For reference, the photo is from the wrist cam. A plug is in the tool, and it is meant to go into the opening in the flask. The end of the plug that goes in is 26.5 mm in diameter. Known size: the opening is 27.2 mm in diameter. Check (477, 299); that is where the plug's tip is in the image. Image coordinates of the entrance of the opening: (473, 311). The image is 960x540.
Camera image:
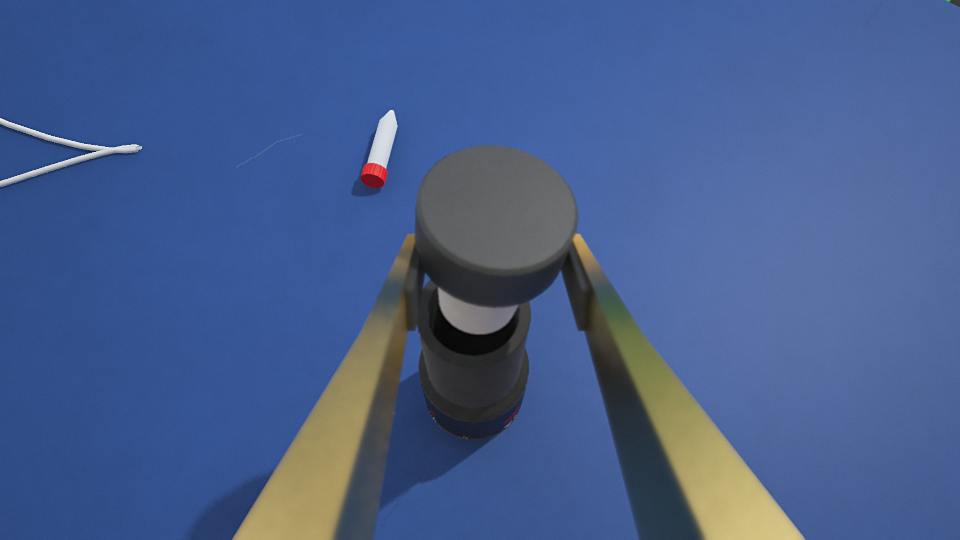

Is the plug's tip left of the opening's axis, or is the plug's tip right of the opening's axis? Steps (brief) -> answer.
Lower end at (477, 299), opening at (473, 311)
Gap along the axis ≈ 4.7 mm
Pushed straight in, it lands at (477, 306)
Its miss has a component of 4.2 px right
Scale that way ≈ 3.42 px/mm
Offset = 4.2 / 3.42 = 1.2 mm
Answer: right
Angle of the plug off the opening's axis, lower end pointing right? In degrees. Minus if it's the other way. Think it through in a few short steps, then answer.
Lower end at (477, 299)
30 mm back along its center line: (490, 239)
If it were straight, that would be at (477, 248)
The difference has a component of 12.9 px right
At about 4.1 px/mm, that's 12.9 / 4.1 = 3.1 mm
Its tail end leans asin(3.1 / 30) = 6° that way, so its lower end points left
Answer: -6
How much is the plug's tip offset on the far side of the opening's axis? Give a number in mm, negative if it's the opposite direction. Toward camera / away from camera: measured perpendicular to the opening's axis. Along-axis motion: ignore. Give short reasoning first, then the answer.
Lower end at (477, 299), opening at (473, 311)
Gap along the axis ≈ 4.7 mm
Pushed straight in, it lands at (477, 306)
Its miss has a component of 5.5 px away from the camera
Scale that way ≈ 3.14 px/mm
Offset = 5.5 / 3.14 = 1.8 mm
Answer: 1.8
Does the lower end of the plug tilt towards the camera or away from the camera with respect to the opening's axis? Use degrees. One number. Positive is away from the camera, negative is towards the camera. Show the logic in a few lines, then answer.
If it were straight, the plug would be seen about 24° from end-on
It's seen about 30° from end-on
Its tail end leans 30 - 24 = 6° away from the camera, so its lower end points towards the camera
Answer: -6
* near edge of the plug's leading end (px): (478, 334)
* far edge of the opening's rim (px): (473, 270)
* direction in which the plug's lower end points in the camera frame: [-0.11, 0.53, 0.84]
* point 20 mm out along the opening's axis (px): (473, 281)
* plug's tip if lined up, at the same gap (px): (473, 305)
